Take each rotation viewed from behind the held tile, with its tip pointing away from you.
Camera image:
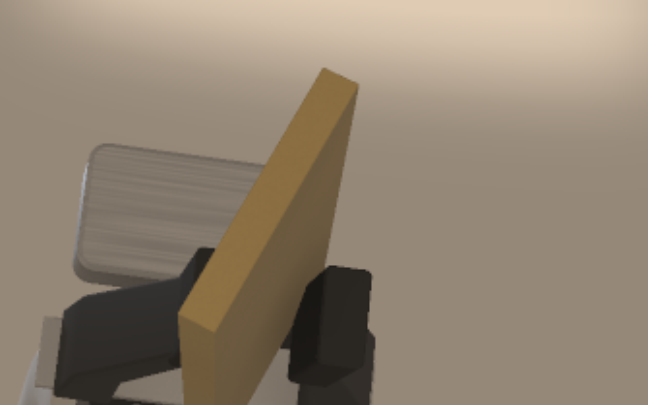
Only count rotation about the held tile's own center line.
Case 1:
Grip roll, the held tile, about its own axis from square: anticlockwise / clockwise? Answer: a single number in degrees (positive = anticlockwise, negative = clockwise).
24
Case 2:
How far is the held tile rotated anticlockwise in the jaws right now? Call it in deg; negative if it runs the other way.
24
